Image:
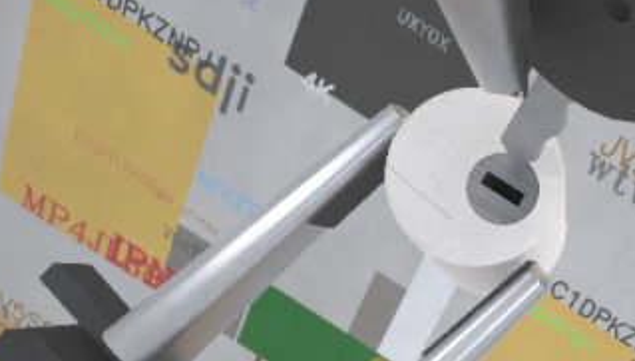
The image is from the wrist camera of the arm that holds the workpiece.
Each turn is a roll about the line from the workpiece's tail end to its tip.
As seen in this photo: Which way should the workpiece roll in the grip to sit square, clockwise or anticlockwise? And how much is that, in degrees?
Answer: anticlockwise, 27°

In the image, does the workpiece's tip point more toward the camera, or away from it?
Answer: away

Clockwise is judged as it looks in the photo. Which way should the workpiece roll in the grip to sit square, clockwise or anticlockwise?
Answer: anticlockwise

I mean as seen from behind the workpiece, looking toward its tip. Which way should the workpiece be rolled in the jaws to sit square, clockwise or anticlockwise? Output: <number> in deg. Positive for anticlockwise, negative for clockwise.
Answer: +27

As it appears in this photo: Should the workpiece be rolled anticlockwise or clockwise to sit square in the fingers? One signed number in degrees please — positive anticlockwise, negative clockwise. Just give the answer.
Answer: +27
